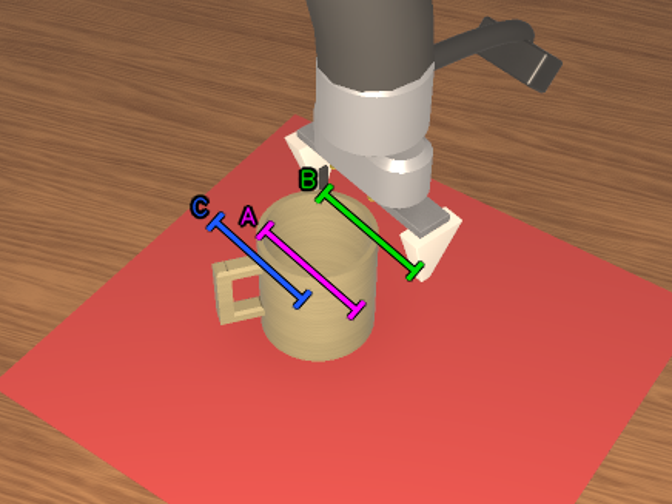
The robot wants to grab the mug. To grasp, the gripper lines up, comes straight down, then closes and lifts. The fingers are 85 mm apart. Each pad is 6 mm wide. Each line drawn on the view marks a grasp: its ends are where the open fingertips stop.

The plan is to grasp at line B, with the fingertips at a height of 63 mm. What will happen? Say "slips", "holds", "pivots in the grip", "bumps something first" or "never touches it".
slips
